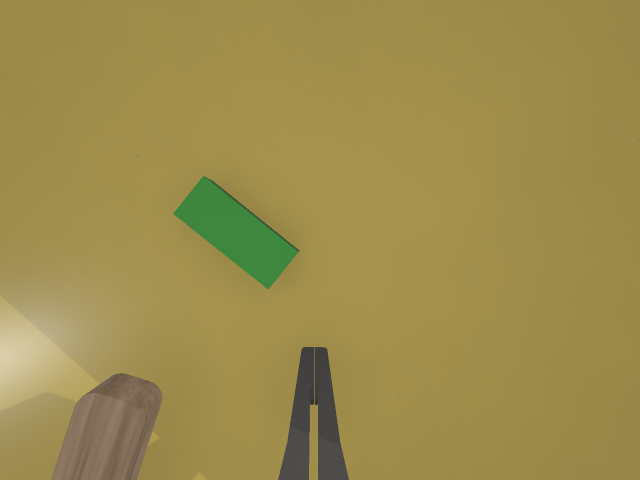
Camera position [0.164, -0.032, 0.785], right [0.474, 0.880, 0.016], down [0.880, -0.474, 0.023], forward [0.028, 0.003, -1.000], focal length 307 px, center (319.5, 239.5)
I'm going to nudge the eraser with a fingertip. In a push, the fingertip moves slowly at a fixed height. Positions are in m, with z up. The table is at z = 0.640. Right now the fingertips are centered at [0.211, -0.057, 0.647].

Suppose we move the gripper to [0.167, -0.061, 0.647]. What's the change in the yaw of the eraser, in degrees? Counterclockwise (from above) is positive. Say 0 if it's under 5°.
0

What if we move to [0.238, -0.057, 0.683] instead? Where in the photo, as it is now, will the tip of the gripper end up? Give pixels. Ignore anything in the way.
[352, 459]
